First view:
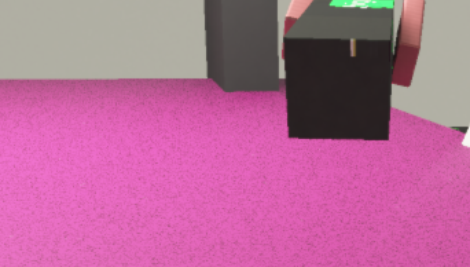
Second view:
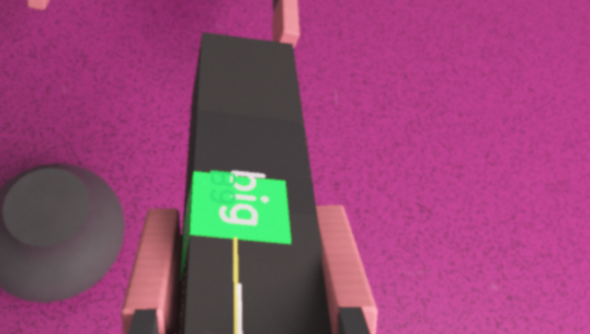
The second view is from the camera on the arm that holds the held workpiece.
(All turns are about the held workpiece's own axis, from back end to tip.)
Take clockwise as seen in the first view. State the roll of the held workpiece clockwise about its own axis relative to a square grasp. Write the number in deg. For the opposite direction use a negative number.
-11
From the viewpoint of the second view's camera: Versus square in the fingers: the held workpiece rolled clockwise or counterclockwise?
Clockwise
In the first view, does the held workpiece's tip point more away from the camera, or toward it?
Toward
